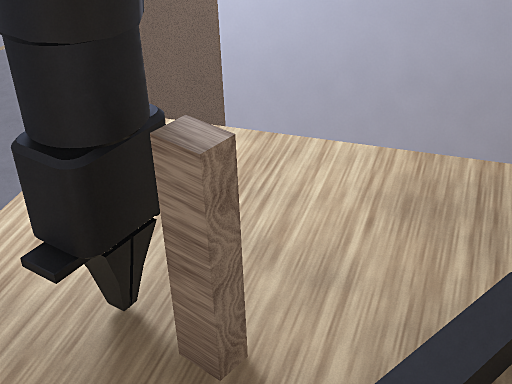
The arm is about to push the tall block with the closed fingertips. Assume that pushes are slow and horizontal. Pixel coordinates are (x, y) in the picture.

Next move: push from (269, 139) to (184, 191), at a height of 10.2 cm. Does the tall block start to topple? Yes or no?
Yes
